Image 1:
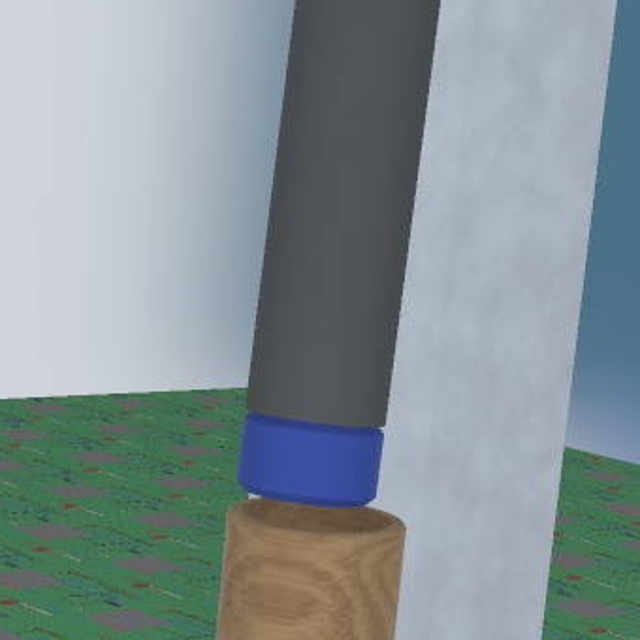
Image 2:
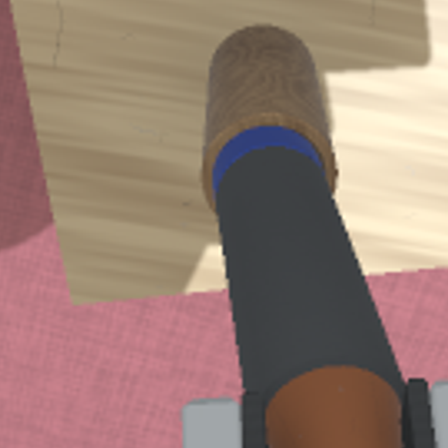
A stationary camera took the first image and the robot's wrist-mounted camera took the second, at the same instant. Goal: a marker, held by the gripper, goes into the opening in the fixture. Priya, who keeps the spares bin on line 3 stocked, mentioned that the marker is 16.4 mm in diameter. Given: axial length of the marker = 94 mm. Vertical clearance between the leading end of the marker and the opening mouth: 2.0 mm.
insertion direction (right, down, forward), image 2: [-0.01, -0.51, 0.86]
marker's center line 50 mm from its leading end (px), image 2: [312, 349]
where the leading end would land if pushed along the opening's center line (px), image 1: [303, 513]
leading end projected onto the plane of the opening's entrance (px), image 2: [265, 169]
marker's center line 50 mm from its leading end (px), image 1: [359, 62]
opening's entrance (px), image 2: [269, 178]
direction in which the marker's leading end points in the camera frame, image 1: [-0.12, 0.99, 0.10]
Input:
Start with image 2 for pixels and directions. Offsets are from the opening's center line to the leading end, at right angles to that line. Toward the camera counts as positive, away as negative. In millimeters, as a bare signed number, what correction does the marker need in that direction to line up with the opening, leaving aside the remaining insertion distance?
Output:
-1.6
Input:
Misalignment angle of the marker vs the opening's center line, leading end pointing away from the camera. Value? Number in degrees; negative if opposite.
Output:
0
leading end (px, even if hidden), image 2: [266, 174]
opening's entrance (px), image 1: [317, 515]
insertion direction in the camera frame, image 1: [-0.09, 0.98, 0.18]
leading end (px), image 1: [304, 496]
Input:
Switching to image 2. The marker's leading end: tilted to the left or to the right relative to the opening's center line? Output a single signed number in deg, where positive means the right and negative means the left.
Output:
-4
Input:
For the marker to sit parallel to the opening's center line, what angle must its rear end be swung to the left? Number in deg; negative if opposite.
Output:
4
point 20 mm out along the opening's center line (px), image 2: [273, 236]
